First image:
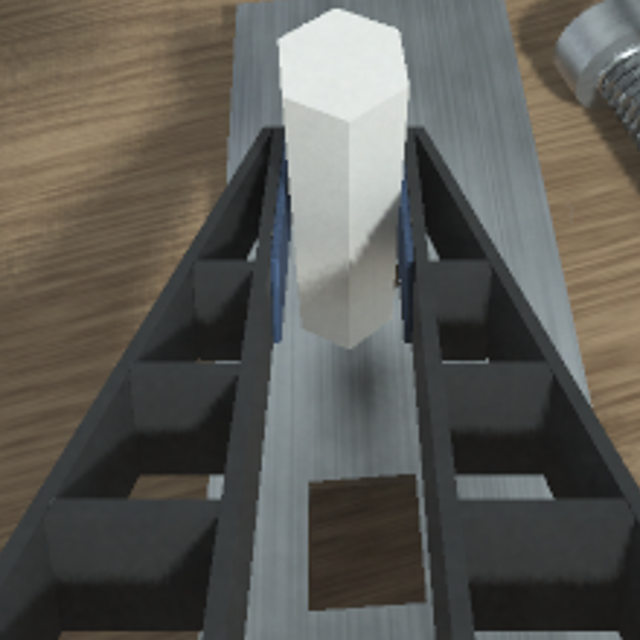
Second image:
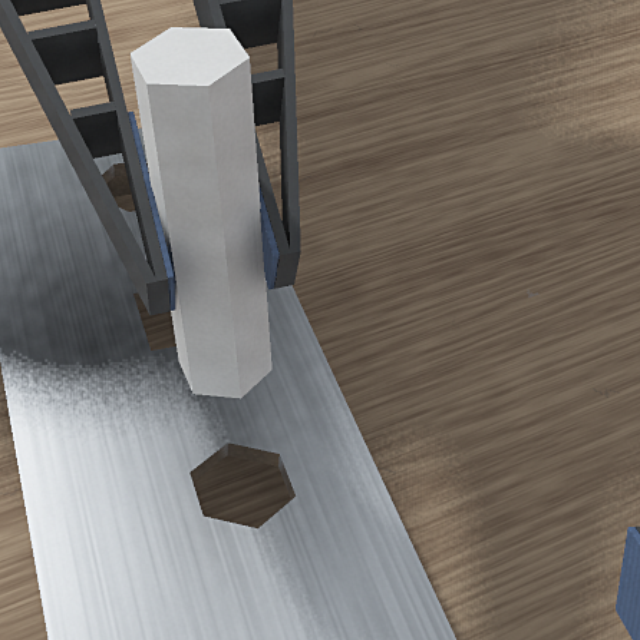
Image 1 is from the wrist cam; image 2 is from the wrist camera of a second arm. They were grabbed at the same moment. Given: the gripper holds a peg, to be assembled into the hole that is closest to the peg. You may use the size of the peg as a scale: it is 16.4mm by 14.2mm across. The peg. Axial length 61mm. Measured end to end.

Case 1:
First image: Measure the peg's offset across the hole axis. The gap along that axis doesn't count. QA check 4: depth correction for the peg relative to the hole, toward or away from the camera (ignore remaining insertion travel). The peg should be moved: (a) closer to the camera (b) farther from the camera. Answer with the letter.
b

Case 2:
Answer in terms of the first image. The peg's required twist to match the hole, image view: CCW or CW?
CW

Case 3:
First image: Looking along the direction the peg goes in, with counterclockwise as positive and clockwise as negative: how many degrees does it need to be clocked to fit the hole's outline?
-3.5°

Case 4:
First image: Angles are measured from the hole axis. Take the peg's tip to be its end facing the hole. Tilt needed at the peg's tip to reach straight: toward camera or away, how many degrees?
Toward, 2.3°

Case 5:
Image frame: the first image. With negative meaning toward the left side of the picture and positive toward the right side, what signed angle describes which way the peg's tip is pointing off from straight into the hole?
-5.1°

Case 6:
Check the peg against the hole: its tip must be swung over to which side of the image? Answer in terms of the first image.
Right
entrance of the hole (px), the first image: (351, 264)
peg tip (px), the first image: (344, 298)
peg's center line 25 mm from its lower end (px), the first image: (343, 219)
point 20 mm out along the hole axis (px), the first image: (340, 206)
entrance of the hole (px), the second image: (242, 484)
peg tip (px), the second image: (225, 365)
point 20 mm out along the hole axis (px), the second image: (246, 409)
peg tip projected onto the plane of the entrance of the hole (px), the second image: (223, 424)
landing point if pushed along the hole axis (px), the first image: (353, 341)
